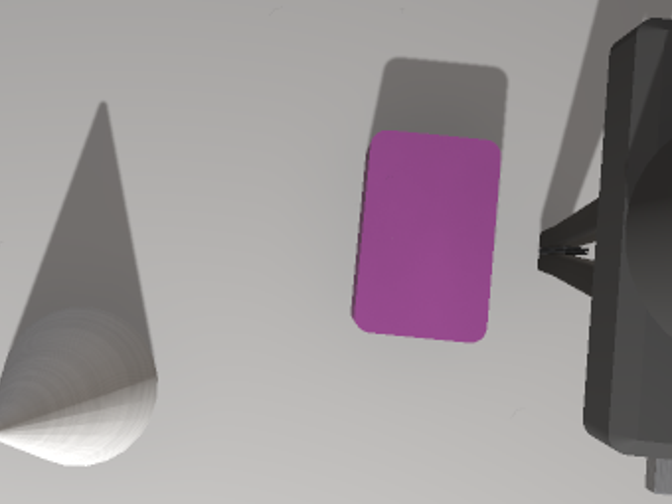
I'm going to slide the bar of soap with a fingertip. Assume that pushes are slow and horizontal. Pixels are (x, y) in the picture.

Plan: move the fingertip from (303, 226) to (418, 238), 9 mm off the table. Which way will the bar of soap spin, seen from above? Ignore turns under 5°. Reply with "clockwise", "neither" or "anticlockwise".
neither
